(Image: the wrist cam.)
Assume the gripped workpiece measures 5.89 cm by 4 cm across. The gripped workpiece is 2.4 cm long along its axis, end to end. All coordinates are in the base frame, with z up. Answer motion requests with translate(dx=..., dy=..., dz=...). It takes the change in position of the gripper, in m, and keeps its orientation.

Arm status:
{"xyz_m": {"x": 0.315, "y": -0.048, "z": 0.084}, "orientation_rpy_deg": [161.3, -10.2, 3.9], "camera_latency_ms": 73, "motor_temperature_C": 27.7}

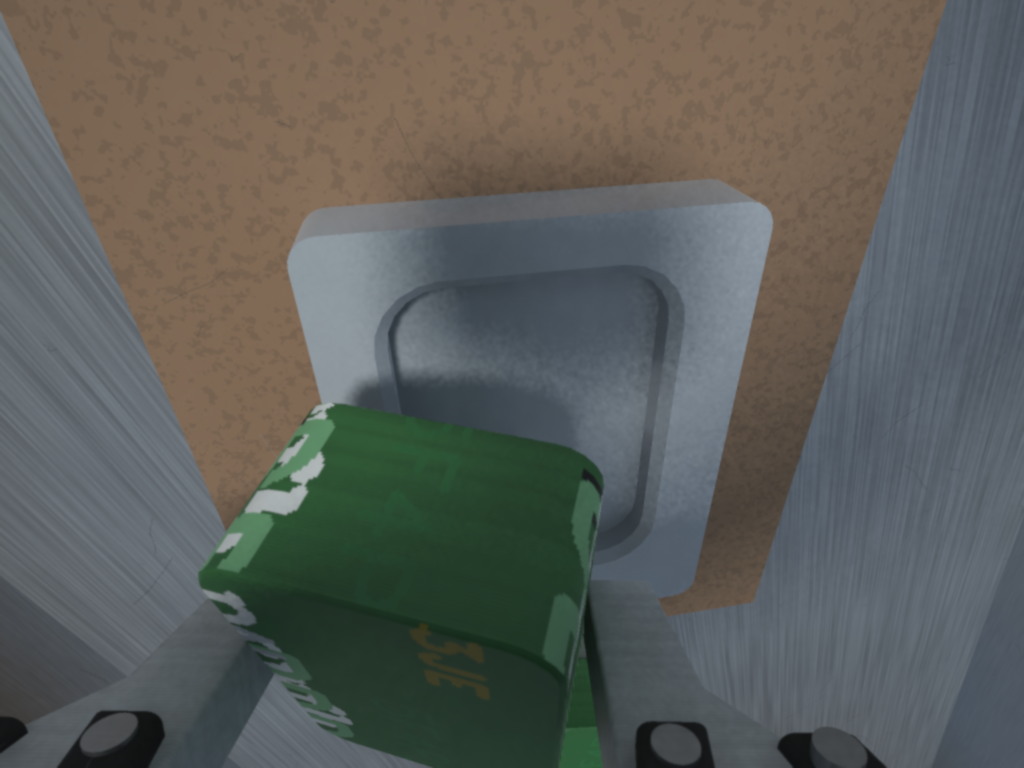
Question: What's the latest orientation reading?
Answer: [161.3, -10.2, 3.9]
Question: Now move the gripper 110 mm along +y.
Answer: translate(dx=0.000, dy=0.110, dz=0.000)
